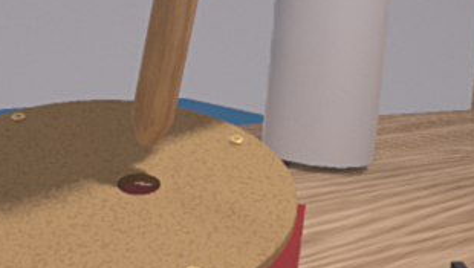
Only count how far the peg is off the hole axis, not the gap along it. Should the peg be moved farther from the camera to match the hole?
No

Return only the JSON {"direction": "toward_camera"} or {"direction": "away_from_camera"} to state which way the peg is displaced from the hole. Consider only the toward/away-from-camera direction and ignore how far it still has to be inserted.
{"direction": "away_from_camera"}

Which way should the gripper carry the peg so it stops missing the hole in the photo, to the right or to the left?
It should carry it to the left.

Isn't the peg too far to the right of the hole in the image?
Yes

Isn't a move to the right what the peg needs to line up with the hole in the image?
No

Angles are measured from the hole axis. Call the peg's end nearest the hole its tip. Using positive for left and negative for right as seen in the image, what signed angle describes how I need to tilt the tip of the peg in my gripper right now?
-11°

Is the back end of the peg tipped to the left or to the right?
right

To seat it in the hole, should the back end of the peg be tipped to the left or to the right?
left

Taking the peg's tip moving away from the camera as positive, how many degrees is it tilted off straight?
-8°

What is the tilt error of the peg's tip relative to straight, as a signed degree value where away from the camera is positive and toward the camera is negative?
-8°

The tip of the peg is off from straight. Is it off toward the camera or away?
toward
